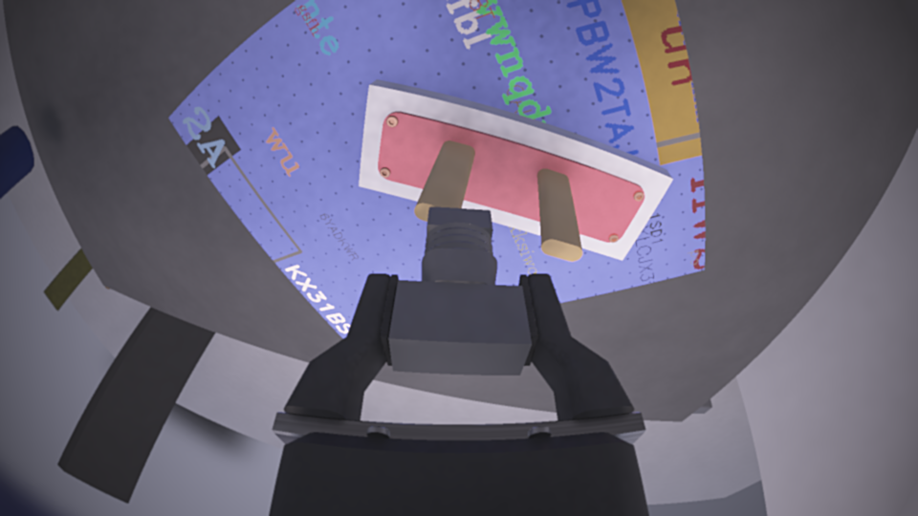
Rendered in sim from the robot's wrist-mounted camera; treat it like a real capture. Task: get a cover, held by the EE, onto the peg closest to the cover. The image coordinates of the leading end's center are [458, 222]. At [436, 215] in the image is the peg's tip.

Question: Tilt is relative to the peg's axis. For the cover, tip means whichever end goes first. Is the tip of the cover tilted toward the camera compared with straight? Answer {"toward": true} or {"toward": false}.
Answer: {"toward": false}
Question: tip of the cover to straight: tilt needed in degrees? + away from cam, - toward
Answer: -3°
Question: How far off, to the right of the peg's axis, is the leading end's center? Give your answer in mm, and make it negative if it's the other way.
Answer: 9.7
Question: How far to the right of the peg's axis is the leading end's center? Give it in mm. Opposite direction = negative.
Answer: 9.7
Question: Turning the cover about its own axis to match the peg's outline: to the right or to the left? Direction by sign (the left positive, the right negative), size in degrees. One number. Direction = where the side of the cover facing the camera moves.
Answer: -9
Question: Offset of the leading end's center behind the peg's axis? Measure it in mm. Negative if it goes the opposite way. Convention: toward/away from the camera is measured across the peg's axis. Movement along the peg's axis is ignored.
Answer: -3.0
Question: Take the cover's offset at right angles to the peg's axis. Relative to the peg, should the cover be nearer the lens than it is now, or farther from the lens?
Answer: Farther
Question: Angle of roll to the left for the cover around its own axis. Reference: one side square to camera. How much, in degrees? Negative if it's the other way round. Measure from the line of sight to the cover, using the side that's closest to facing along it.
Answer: -4
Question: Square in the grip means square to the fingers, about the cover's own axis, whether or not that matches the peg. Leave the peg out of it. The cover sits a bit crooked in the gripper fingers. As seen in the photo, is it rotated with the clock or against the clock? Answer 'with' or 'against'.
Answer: with
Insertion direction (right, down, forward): [0.14, -0.65, 0.74]
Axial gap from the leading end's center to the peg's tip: 4.4 mm
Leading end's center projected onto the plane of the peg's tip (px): [460, 216]
